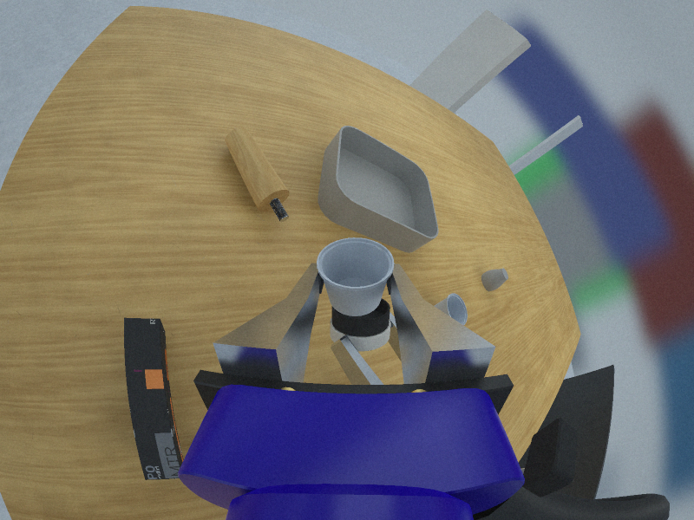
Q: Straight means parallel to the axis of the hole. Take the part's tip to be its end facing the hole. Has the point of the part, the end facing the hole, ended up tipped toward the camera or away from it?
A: Away from it
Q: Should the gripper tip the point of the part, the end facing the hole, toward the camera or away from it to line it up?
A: Toward the camera
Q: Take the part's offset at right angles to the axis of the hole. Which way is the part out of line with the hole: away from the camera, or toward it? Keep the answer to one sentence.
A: It is out of line toward the camera.
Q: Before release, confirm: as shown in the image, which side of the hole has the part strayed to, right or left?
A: Left
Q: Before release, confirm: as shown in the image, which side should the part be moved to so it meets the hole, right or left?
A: Right
